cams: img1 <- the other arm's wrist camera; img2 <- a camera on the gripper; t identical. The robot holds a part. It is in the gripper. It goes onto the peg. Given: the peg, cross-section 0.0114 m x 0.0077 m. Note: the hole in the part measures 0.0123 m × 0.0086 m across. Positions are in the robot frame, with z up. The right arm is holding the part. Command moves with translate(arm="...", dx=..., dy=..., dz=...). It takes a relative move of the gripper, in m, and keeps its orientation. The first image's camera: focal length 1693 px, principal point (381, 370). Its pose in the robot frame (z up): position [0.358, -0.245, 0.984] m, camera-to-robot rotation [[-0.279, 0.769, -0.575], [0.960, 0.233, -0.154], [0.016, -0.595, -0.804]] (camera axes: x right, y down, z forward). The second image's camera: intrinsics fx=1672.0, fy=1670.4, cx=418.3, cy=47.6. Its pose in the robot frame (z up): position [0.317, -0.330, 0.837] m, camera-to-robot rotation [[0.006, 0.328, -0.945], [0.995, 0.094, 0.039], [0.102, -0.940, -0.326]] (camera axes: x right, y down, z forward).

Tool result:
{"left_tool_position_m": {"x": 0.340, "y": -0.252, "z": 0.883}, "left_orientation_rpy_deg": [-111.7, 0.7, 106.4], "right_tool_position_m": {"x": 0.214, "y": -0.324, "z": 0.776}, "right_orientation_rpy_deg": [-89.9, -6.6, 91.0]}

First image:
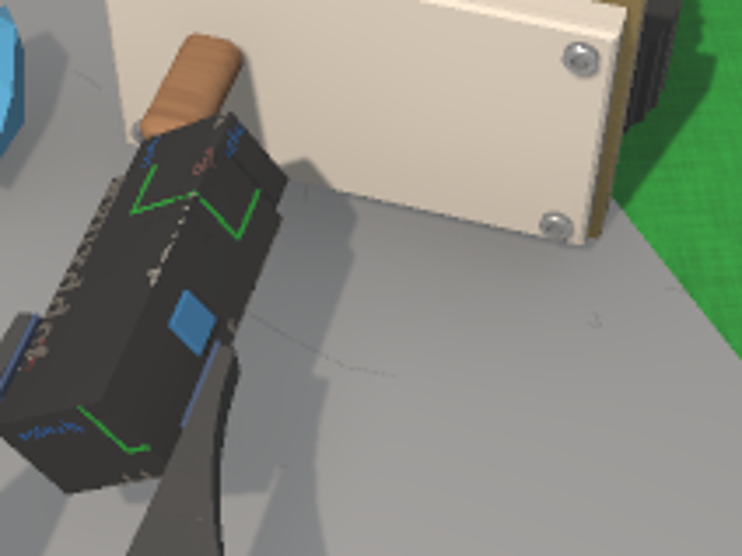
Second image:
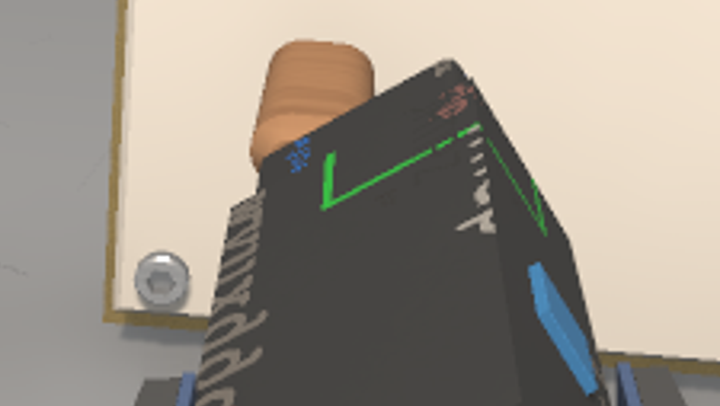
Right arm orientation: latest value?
[-89.9, -6.6, 91.0]
